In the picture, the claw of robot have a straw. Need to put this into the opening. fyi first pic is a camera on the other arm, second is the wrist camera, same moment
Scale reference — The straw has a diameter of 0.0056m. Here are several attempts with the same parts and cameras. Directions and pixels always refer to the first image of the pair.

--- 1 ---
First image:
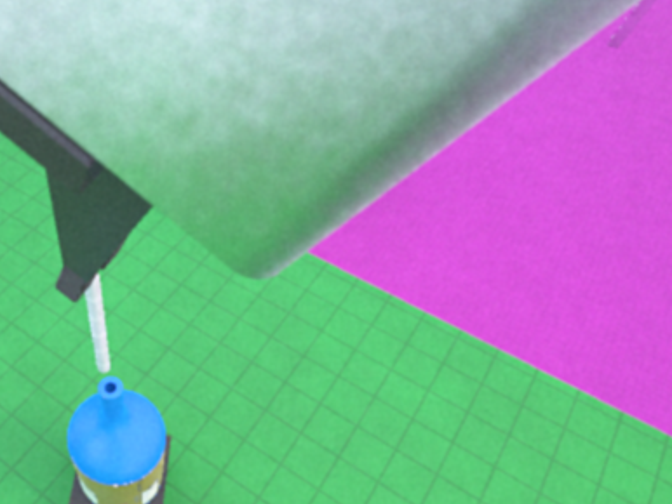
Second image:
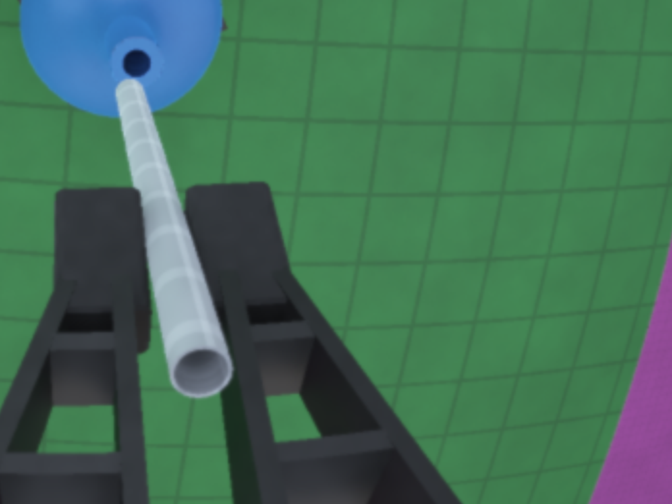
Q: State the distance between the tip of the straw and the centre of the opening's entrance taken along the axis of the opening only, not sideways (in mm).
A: 26.7

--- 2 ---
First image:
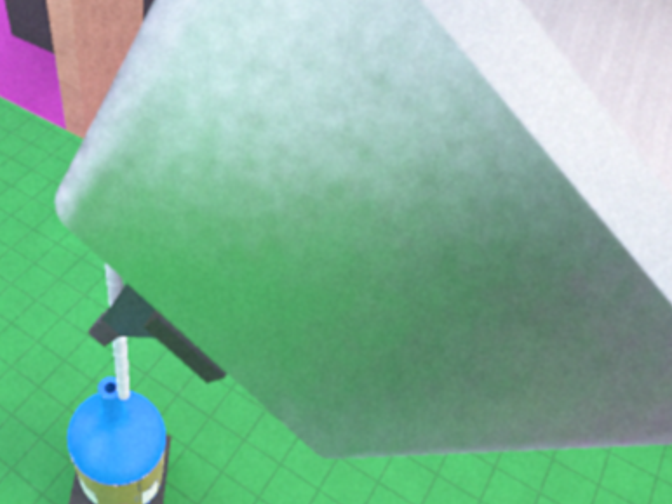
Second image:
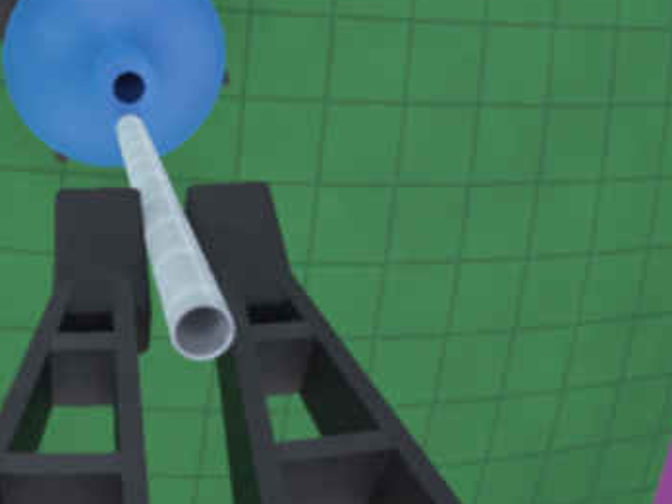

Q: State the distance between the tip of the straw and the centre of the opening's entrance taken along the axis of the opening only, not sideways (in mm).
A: 1.0

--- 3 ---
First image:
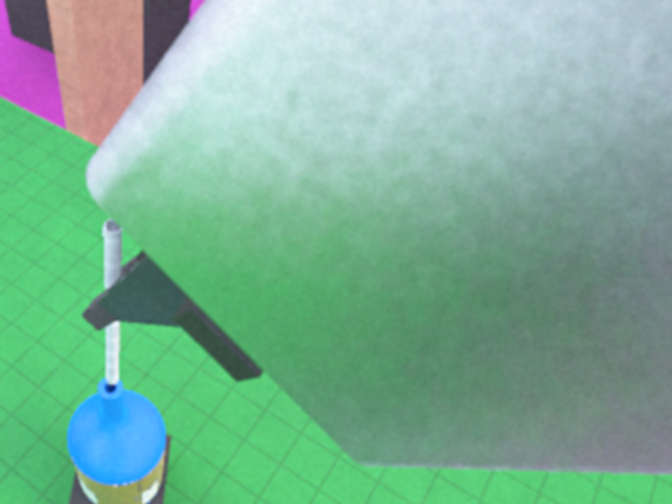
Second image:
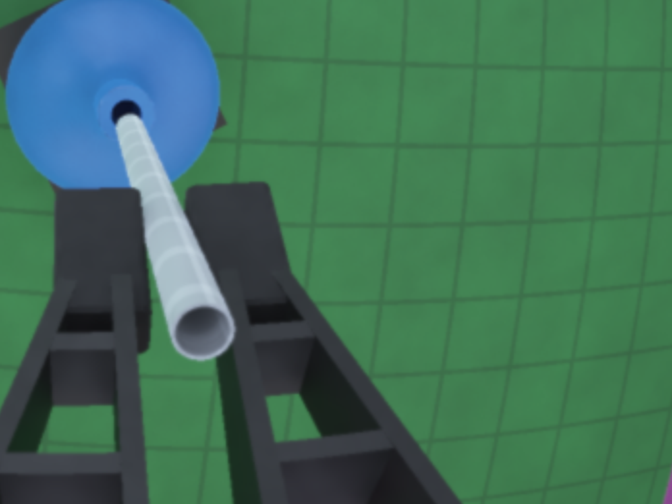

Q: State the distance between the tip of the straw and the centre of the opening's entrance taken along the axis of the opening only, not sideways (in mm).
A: 10.8

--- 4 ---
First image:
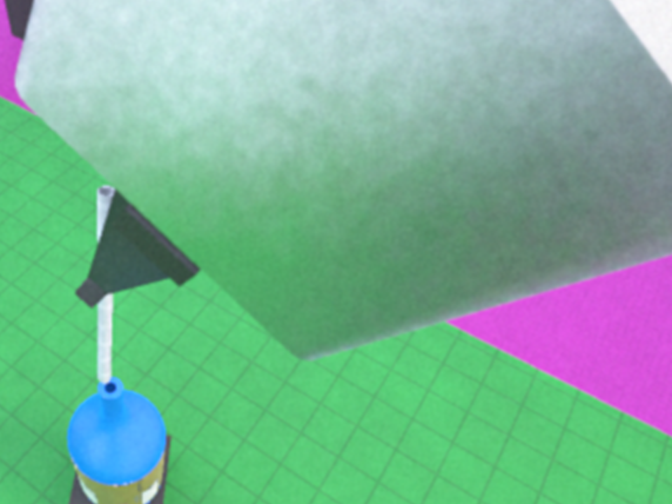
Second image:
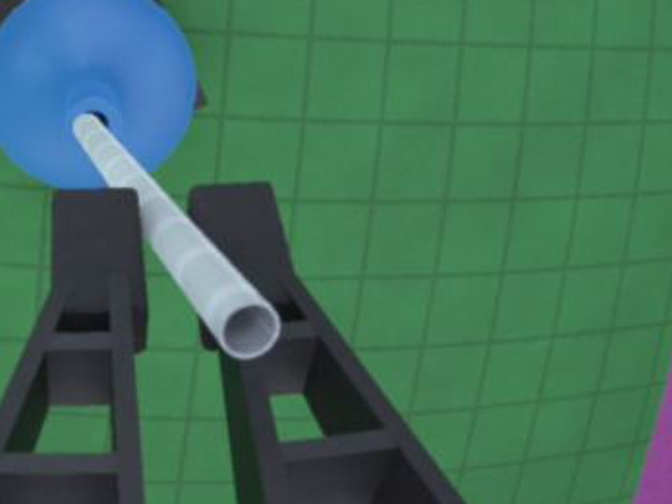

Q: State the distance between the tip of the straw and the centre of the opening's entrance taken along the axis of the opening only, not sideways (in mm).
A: 11.3

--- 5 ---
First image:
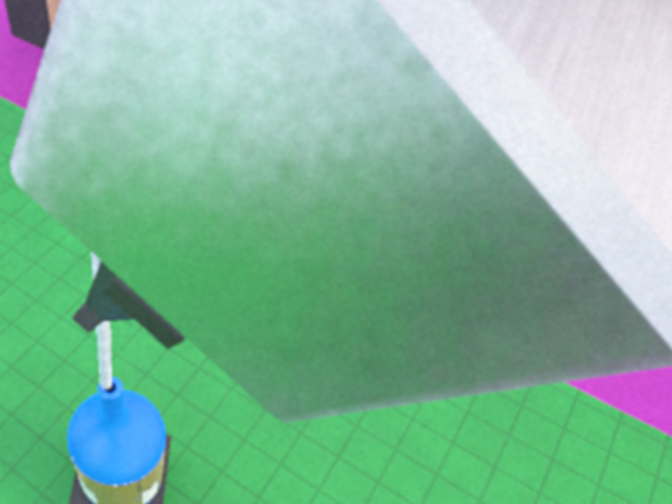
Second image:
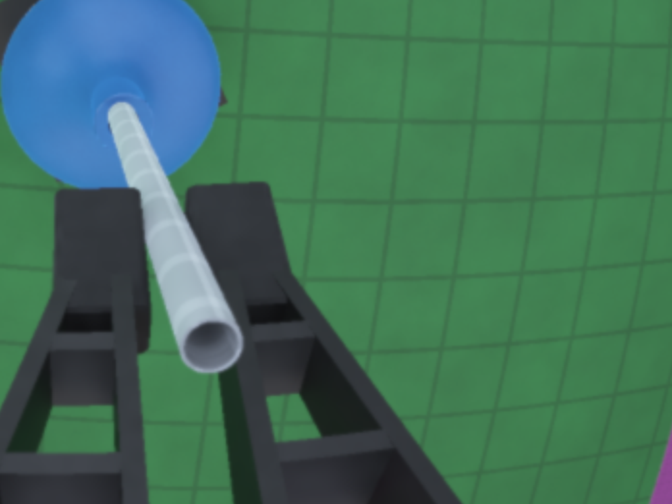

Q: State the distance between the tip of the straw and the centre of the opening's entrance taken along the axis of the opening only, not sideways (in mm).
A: 3.1

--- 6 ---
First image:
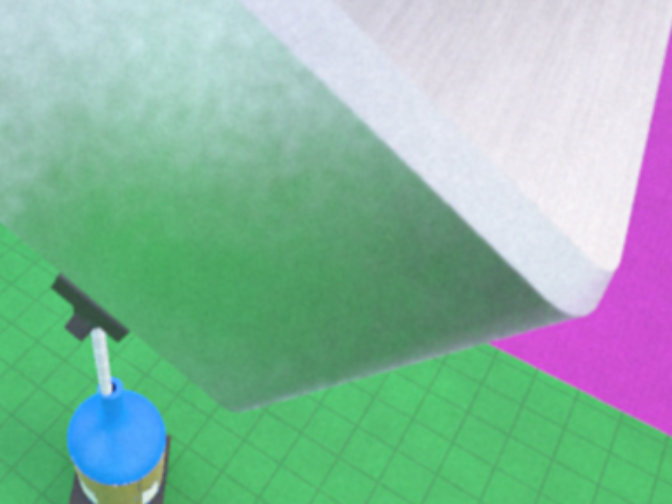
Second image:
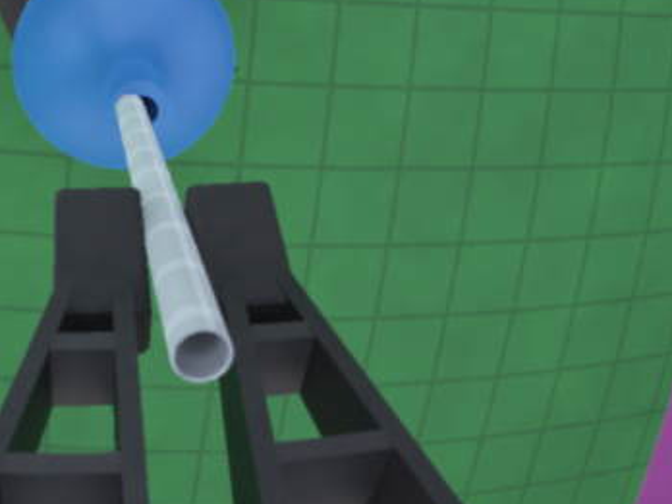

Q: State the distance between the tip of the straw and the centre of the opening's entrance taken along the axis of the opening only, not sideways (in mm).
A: 0.1
